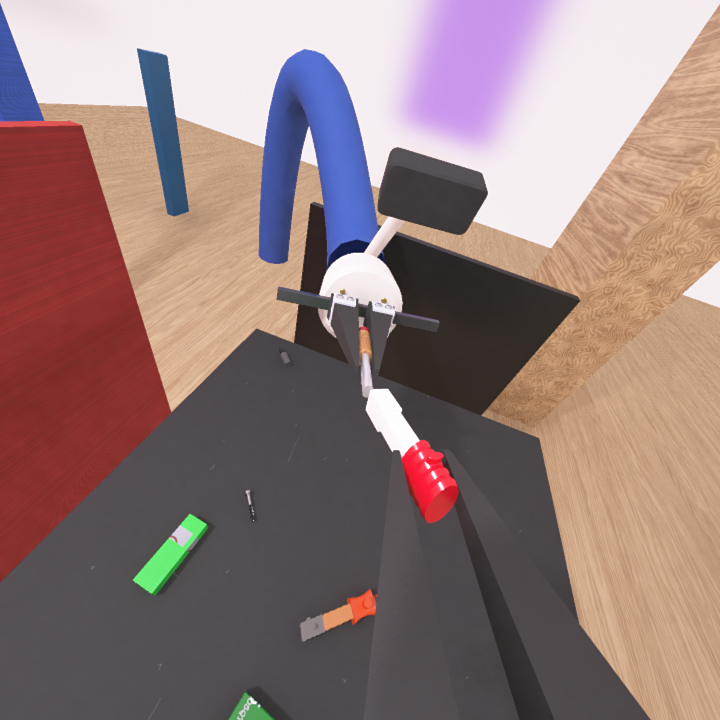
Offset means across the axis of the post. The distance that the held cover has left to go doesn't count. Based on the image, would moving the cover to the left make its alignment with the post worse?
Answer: No
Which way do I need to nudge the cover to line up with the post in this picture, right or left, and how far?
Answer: Left, 3.9 mm
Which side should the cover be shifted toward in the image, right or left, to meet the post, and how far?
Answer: Left, 3.9 mm
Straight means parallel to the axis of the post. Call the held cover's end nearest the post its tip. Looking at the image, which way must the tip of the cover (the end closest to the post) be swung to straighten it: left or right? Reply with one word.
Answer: right
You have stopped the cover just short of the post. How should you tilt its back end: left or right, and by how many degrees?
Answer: Left, 17°
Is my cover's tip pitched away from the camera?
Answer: No.
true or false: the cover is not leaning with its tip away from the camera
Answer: true
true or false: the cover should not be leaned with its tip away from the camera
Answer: false
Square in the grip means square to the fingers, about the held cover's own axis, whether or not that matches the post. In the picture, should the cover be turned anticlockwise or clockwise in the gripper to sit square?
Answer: anticlockwise
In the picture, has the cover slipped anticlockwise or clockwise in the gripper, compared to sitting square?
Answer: clockwise
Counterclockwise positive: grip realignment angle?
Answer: +10°
